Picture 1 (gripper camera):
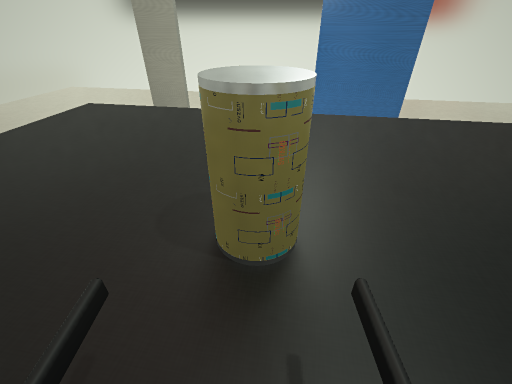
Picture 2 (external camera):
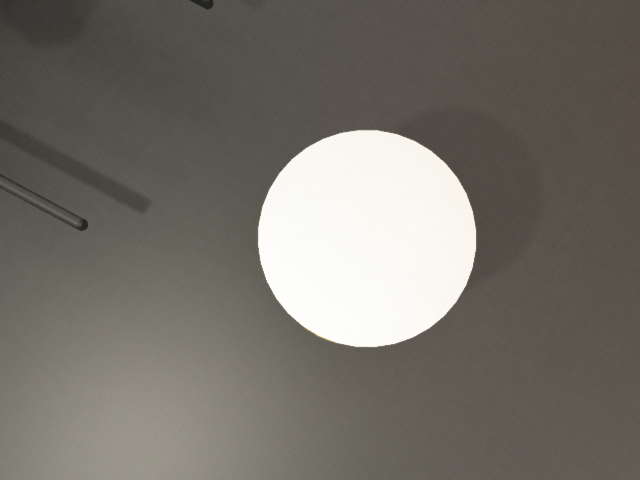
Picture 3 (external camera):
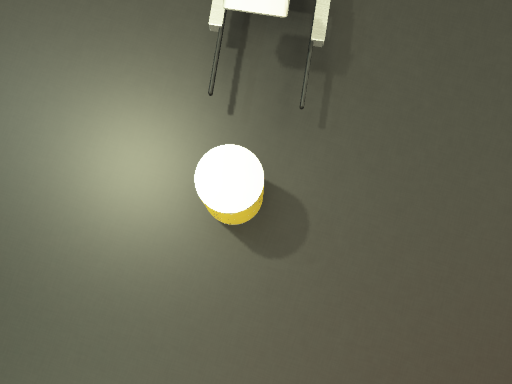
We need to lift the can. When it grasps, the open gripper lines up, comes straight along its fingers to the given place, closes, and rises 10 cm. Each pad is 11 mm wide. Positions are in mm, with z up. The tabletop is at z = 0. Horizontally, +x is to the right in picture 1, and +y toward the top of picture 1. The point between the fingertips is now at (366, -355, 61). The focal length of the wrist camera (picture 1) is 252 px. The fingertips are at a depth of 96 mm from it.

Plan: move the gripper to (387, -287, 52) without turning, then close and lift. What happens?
A finger catches its edge, and pushes it aside.

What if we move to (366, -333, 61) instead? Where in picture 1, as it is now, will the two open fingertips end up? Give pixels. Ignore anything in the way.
(131, 243) and (336, 243)

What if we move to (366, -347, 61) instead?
(116, 268) and (345, 268)

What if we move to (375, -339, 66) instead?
(143, 244) and (363, 244)

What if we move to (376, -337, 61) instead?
(151, 249) and (362, 249)

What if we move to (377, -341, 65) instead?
(147, 249) and (370, 249)
